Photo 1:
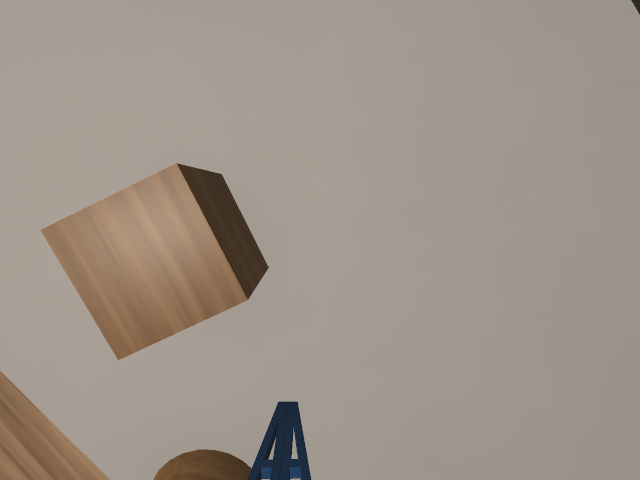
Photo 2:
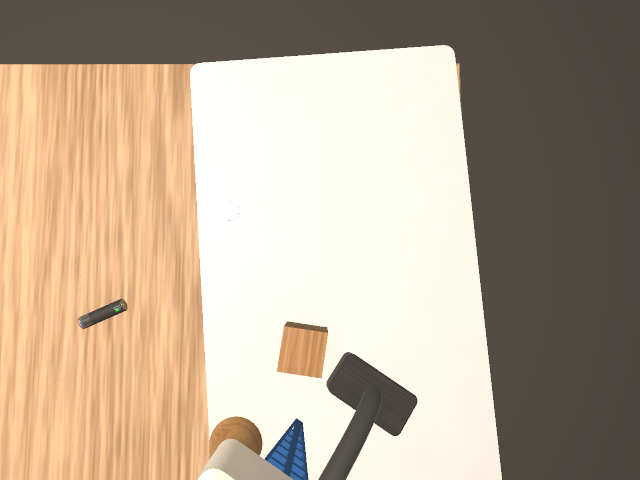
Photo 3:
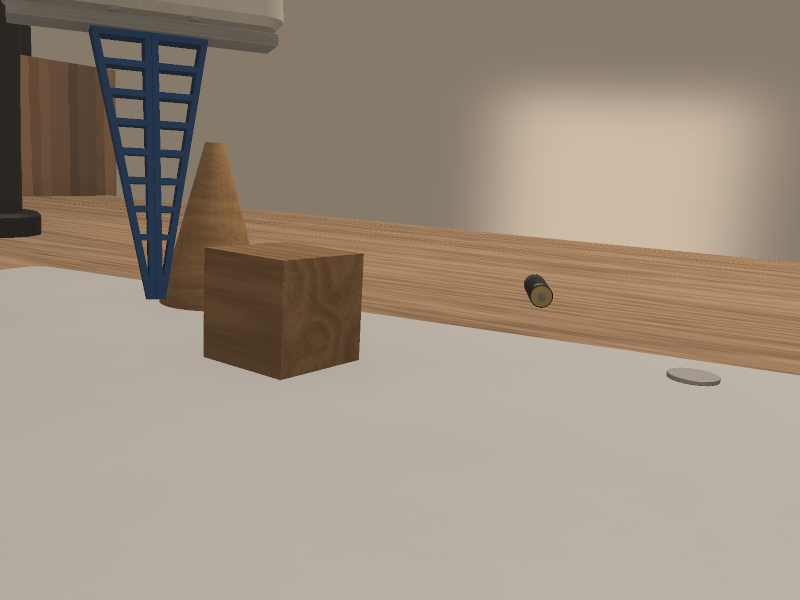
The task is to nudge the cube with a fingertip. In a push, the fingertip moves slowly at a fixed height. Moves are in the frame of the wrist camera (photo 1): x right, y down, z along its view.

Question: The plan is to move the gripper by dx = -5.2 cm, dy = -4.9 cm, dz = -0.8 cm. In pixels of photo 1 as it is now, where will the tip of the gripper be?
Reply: (157, 293)

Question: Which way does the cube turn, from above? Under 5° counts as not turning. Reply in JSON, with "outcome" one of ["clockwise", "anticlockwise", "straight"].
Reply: {"outcome": "clockwise"}

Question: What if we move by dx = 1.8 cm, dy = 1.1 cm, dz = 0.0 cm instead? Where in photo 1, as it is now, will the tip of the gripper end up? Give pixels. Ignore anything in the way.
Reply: (330, 430)
